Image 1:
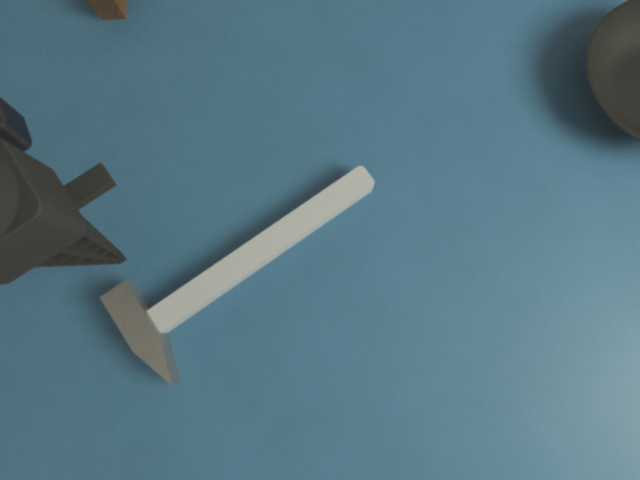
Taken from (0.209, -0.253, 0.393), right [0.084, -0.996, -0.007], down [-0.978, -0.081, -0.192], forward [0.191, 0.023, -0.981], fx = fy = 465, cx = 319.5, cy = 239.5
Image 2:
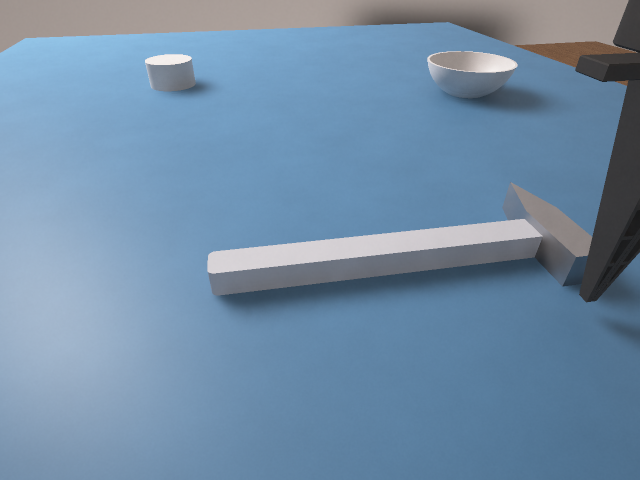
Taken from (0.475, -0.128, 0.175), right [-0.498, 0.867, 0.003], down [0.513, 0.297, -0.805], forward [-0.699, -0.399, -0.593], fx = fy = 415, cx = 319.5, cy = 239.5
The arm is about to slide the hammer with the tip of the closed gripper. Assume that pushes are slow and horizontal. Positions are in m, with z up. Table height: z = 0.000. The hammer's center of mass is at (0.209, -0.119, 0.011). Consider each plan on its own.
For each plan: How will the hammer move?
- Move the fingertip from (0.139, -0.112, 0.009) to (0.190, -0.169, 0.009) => It slides, and turns counterclockwise by about 40° (seen from above).
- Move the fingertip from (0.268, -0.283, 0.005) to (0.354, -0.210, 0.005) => It slides, and turns counterclockwise by about 20° (seen from above).
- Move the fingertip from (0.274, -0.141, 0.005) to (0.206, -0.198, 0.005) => It slides, and turns clockwise by about 45° (seen from above).
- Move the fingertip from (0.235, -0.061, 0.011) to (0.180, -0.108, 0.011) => It slides, and turns counterclockwise by about 30° (seen from above).
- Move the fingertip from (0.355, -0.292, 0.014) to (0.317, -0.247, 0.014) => It slides along with almost no turn.
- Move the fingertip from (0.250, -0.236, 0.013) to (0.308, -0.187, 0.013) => It slides, and turns counterclockwise by about 20° (seen from above).
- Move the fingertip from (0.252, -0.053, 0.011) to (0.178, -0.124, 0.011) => It slides, and turns counterclockwise by about 30° (seen from above).
